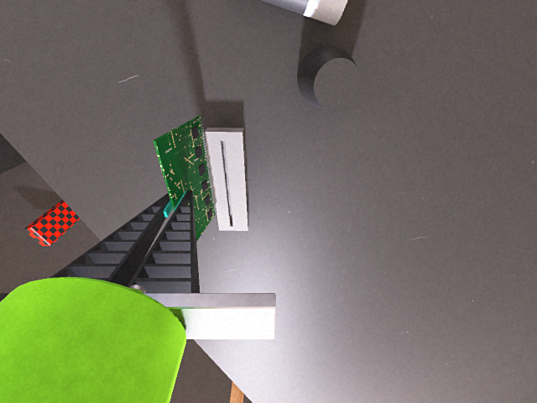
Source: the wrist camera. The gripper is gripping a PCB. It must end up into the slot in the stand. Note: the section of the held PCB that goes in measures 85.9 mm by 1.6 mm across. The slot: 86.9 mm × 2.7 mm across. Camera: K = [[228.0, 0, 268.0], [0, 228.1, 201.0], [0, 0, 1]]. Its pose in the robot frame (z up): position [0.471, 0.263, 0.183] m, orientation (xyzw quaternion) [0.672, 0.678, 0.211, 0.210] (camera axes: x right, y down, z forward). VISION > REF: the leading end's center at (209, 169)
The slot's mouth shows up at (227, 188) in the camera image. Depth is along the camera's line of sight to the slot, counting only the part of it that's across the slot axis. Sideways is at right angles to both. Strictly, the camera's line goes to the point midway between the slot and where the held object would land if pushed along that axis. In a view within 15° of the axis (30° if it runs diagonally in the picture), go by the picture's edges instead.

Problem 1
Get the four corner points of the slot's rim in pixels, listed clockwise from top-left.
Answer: (220, 142), (224, 142), (232, 225), (230, 225)
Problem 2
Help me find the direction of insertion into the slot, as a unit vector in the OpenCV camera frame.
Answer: [0.00, -0.57, 0.82]
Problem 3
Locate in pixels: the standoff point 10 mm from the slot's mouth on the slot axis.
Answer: (225, 195)
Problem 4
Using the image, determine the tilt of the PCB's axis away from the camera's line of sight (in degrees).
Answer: 37.6 degrees
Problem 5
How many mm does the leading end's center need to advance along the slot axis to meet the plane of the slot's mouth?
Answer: 3.6 mm
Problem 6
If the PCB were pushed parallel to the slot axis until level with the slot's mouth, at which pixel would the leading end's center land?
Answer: (210, 167)
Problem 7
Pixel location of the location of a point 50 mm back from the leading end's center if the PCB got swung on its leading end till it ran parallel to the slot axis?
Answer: (192, 205)
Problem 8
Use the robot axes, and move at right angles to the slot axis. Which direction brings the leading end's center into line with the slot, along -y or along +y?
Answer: +y
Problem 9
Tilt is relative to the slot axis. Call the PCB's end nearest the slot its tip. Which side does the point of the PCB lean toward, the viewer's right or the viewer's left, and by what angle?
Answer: The viewer's right, 11.4°
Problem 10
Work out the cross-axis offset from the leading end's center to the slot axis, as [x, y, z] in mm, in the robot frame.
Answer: [20.4, 12.5, 0.0]
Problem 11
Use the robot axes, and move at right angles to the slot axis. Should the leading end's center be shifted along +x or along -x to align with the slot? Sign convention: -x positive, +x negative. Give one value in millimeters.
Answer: -20.4
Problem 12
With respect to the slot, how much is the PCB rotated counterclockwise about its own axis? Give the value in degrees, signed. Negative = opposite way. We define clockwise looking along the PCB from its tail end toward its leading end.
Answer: 0.6
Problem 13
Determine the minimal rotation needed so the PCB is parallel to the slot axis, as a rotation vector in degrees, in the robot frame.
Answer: [-12, 0, 0]
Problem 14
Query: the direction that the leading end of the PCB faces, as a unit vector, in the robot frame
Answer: [0.00, 0.21, -0.98]
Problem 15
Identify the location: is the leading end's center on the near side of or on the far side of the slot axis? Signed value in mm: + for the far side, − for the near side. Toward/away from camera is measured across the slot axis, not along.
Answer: -13.7
